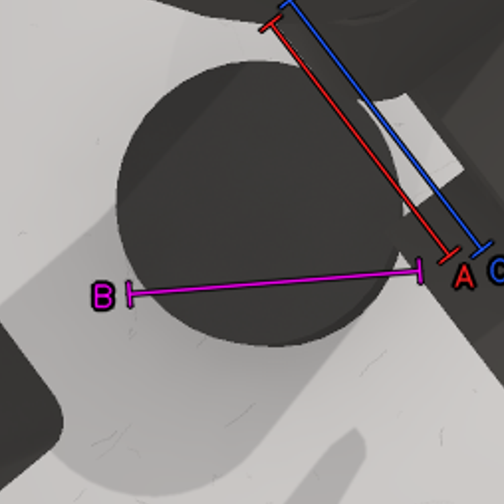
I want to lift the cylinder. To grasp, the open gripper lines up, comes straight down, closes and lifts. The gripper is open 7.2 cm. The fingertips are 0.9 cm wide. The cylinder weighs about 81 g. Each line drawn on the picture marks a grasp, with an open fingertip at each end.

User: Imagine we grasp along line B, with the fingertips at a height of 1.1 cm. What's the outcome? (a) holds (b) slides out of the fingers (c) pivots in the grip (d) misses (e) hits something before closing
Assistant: a
